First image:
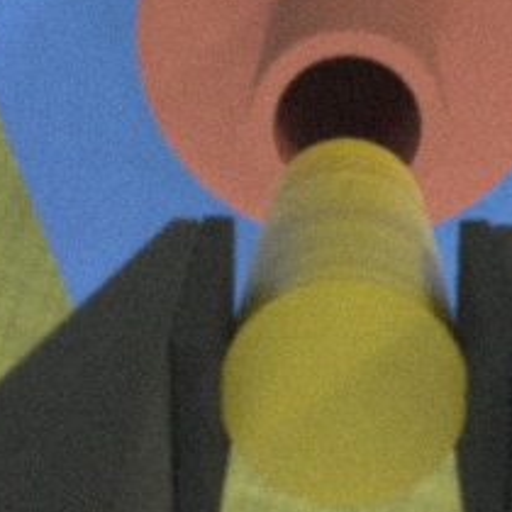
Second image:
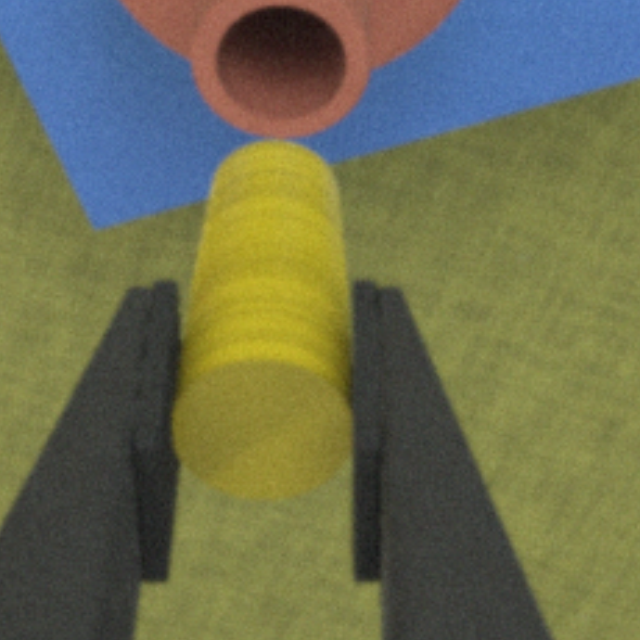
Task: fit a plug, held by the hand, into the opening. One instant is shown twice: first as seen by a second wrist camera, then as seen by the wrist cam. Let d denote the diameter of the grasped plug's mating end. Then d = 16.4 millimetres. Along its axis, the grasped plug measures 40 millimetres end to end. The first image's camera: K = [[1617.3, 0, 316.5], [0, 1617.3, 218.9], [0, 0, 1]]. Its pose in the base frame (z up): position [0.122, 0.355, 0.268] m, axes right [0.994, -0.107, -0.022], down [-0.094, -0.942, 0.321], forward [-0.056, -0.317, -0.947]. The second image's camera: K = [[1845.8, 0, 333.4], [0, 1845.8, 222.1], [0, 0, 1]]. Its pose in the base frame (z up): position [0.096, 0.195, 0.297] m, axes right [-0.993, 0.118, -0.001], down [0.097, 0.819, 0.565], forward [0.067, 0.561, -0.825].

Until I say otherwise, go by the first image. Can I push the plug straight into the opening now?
Yes. It's lined up and straight, so push it straight in.
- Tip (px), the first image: x=346, y=212
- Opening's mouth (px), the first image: x=347, y=127
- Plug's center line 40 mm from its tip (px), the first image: x=343, y=392
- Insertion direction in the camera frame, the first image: [0.02, -0.32, 0.95]
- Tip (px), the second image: x=274, y=194
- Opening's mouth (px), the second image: x=281, y=63
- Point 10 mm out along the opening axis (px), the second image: x=279, y=104
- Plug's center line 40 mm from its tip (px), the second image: x=262, y=428
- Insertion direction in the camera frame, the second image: [0.00, -0.57, 0.83]
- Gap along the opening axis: 29.8 mm
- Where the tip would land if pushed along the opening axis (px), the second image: x=281, y=63
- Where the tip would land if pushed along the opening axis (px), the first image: x=347, y=127
